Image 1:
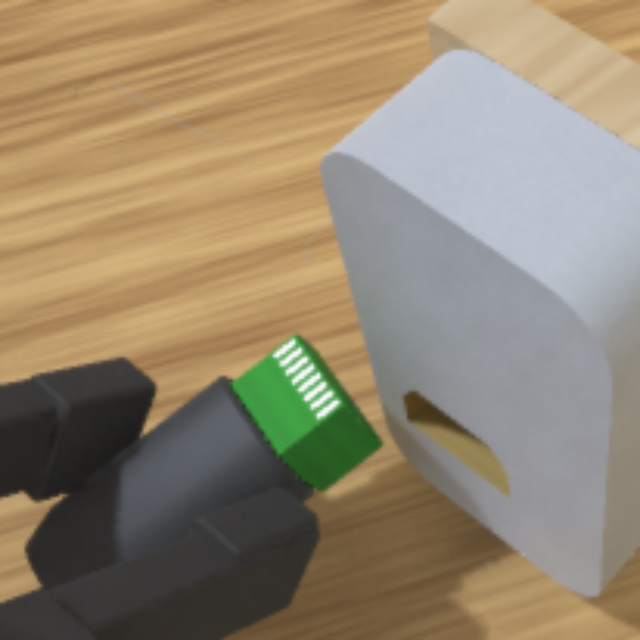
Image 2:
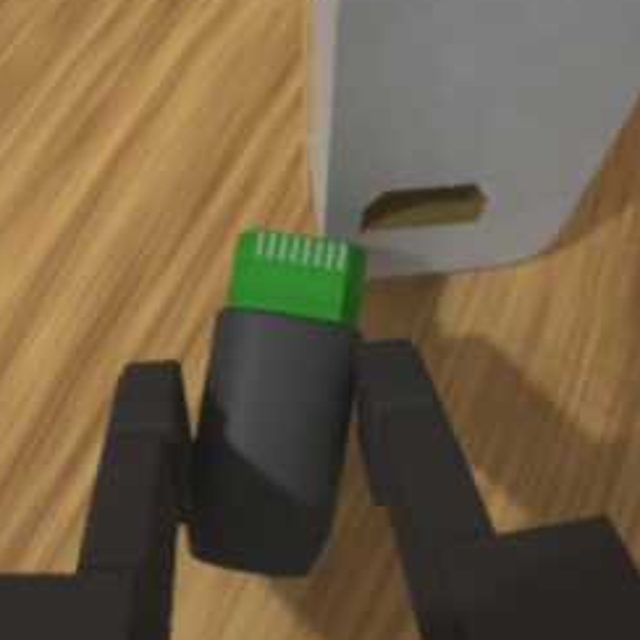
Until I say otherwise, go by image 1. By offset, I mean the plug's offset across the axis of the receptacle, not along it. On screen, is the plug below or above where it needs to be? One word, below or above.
above
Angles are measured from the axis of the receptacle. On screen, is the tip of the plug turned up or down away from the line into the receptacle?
down
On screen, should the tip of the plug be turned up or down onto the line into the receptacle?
up
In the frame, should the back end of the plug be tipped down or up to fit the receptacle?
down
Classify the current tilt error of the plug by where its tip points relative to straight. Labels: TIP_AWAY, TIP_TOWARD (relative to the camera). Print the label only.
TIP_TOWARD
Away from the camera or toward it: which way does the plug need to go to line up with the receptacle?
toward
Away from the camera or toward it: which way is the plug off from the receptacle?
away
